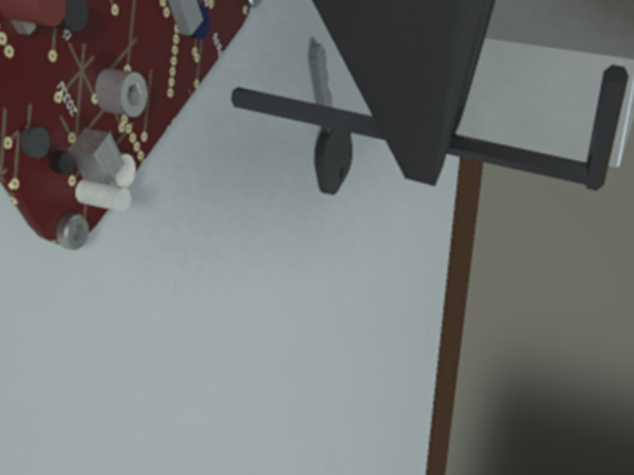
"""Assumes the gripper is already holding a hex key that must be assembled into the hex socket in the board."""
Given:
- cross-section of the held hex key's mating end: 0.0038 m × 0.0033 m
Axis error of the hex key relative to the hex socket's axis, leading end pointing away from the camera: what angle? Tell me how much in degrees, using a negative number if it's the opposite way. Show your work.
If it were straight, the hex key would be seen about 62° from end-on
It's seen about 64° from end-on
Its back end leans 64 - 62 = 2° away from the camera, so its leading end points toward the camera
Answer: -2
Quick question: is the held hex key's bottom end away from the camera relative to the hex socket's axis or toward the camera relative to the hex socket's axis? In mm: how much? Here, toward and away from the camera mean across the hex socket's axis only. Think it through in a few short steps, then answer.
Leading end at (234, 96), hex socket at (134, 94)
Gap along the axis ≈ 20.6 mm
Pushed straight in, it lands at (138, 80)
Its miss has a component of 3.0 px away from the camera
Scale that way ≈ 3.17 px/mm
Offset = 3.0 / 3.17 = 0.9 mm
Answer: 0.9 mm away
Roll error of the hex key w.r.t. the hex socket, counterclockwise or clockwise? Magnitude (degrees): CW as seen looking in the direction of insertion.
Can't tell exactly from this view: probably between 2° clockwise and 27° counterclockwise. I'd look again from closer, or from another side.
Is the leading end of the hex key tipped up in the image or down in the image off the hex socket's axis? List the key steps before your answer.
Leading end at (234, 96)
50 mm back along its center line: (493, 153)
If it were straight, that would be at (493, 140)
The difference has a component of 12.6 px down in the image
At about 5.89 px/mm, that's 12.6 / 5.89 = 2.1 mm
Its back end leans asin(2.1 / 50) = 2° that way, so its leading end points up in the image
Answer: Up
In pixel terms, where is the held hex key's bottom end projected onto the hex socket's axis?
(230, 111)
